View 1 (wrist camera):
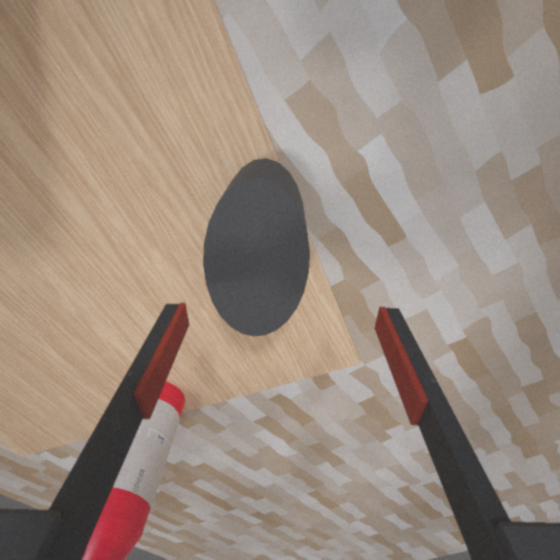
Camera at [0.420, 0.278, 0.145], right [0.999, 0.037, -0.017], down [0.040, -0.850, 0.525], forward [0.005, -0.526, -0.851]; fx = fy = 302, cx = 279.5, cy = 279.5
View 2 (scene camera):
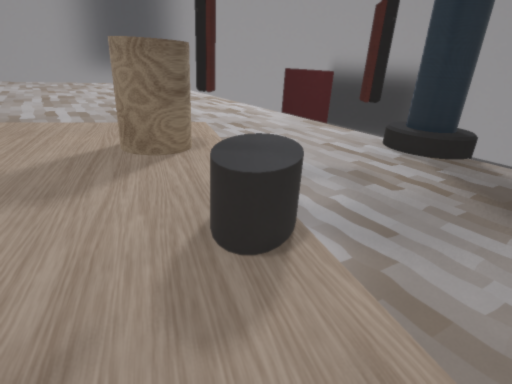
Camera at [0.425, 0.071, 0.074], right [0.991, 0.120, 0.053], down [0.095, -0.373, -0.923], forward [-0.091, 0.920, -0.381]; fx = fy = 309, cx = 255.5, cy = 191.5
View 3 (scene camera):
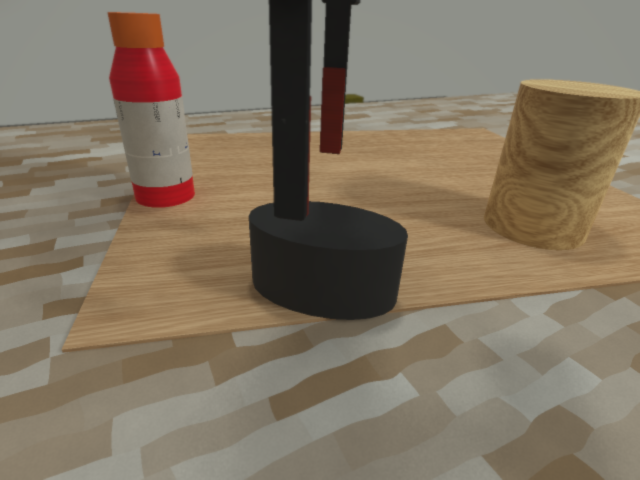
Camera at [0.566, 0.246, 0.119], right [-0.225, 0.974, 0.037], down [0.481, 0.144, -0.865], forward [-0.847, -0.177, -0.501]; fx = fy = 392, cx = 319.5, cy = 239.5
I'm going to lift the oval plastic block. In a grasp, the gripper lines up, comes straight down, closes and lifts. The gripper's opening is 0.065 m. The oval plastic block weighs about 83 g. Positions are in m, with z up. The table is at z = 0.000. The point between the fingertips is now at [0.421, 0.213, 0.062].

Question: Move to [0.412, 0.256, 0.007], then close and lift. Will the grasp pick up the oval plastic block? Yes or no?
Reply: No

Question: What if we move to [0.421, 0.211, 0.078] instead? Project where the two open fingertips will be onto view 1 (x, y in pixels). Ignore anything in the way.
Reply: [174, 350] and [388, 354]

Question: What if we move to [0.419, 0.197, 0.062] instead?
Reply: [186, 346] and [360, 350]
